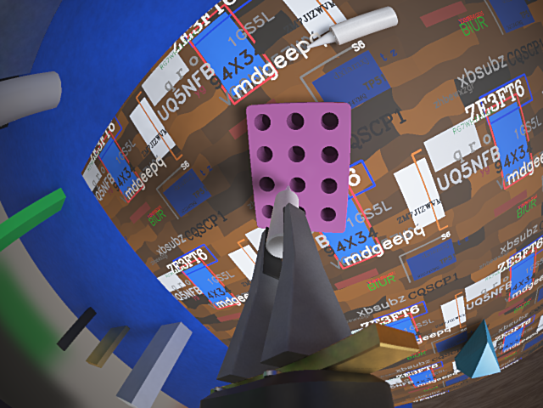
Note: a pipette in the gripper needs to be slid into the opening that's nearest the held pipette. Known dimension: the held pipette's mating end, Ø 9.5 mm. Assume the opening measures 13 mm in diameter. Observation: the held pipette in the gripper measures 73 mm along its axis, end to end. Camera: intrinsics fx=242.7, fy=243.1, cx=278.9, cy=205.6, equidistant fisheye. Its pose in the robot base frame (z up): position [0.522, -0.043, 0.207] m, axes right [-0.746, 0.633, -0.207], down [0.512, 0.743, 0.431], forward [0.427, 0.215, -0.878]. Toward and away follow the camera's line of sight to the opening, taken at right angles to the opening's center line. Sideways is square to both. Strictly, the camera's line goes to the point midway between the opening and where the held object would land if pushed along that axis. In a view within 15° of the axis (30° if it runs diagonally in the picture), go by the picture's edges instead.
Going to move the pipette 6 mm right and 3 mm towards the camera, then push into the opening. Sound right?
Not yet. Tilt the pipette's back end 8 deg left, pivoting on its leading end. Then make that move, and slide it straight in.
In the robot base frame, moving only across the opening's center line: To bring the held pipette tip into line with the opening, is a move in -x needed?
yes
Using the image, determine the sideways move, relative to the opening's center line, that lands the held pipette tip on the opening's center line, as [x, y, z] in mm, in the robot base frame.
[-5.3, 3.9, 0.0]
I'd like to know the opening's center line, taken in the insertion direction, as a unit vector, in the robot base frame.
[0.00, 0.00, -1.00]
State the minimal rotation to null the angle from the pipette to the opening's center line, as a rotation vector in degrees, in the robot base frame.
[7, 3, 0]
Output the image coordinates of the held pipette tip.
[288, 186]
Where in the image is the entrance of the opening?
[297, 185]
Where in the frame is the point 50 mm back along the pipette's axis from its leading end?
[284, 222]
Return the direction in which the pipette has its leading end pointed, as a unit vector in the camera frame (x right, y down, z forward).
[0.08, -0.49, 0.87]
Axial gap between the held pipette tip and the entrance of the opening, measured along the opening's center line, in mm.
4 mm
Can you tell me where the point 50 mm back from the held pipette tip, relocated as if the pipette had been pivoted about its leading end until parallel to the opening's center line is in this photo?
[273, 217]
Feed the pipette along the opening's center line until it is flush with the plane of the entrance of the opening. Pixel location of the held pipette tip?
[289, 184]
